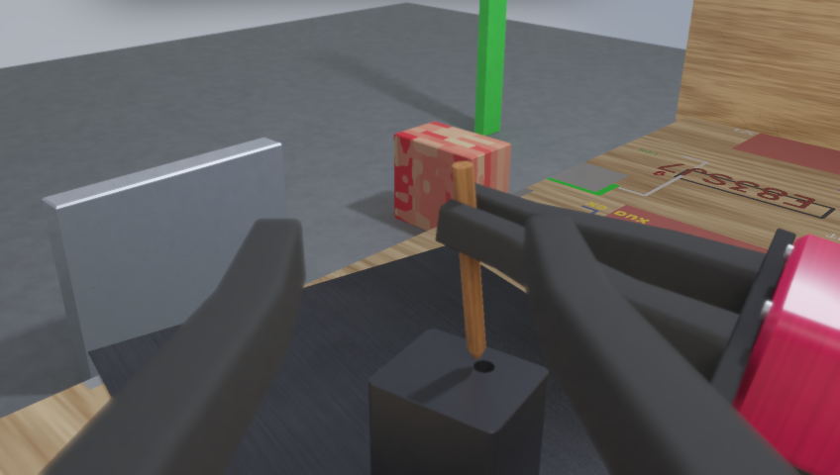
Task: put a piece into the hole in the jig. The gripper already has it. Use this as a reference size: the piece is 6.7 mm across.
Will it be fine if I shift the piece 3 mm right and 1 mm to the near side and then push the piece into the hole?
No. Swing the piece's top 6° right, pivoting on its tip. Then make that move, and push it straight in.
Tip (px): (477, 356)
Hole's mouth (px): (484, 366)
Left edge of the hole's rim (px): (473, 365)
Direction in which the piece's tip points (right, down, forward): [0.09, 0.90, 0.42]
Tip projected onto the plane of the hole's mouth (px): (476, 364)
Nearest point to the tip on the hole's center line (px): (484, 358)
